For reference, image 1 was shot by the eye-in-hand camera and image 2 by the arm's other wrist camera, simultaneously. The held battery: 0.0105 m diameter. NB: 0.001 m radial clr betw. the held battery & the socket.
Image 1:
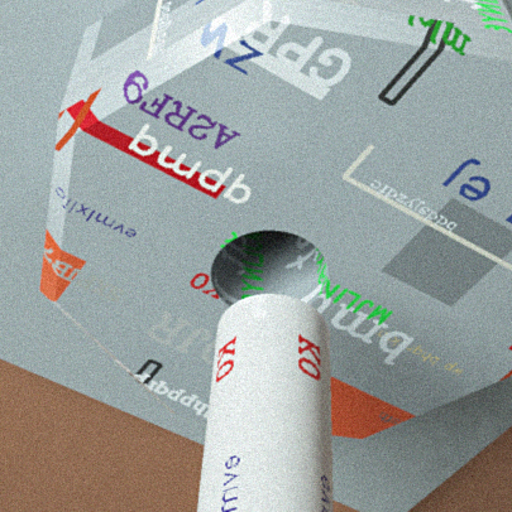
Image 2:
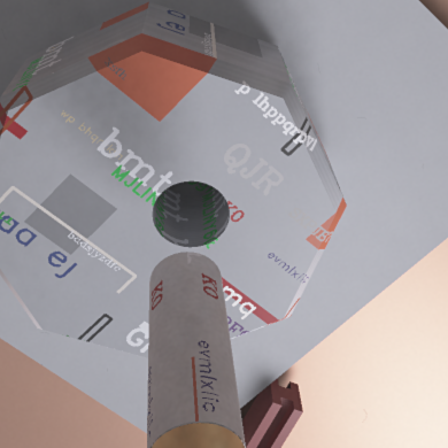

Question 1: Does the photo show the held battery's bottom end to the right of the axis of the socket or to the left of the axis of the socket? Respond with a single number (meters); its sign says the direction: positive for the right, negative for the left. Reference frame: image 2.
-0.0007
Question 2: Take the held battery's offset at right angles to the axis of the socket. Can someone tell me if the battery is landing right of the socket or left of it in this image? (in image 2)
It's landing left of it.
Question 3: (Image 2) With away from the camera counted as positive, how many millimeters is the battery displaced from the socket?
3.5 mm
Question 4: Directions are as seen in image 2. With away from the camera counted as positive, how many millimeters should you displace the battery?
-3.5 mm
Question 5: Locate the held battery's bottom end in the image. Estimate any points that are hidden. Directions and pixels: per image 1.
(273, 331)
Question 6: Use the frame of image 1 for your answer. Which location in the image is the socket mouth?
(269, 275)
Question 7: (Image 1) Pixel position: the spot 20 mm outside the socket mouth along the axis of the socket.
(272, 436)
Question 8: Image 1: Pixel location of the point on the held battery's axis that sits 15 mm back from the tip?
(267, 474)
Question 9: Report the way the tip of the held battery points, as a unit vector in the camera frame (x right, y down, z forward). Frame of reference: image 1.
[0.06, -0.52, 0.85]
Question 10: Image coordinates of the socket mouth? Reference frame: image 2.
(191, 214)
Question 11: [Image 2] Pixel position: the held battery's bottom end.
(185, 280)
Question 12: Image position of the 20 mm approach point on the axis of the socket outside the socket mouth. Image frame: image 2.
(190, 305)
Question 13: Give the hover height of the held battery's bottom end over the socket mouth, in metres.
0.0111 m
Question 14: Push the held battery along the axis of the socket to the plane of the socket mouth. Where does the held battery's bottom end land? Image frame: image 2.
(186, 233)
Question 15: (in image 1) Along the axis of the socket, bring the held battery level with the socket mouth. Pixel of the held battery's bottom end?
(271, 249)
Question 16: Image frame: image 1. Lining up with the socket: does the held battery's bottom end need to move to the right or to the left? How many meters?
Left, 0.0003 m
